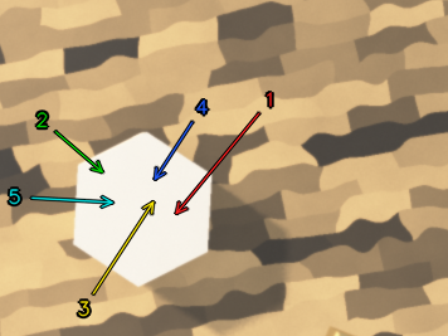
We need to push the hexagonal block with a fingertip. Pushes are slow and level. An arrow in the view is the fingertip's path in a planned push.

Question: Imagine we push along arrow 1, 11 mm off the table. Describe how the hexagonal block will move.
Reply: It slides, and turns clockwise by about 15° (seen from above).

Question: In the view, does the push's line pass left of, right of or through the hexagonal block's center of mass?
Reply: Right of it

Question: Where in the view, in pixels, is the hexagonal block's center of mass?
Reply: (139, 205)

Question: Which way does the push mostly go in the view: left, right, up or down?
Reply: down

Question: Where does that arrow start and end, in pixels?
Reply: From (258, 113) to (176, 213)
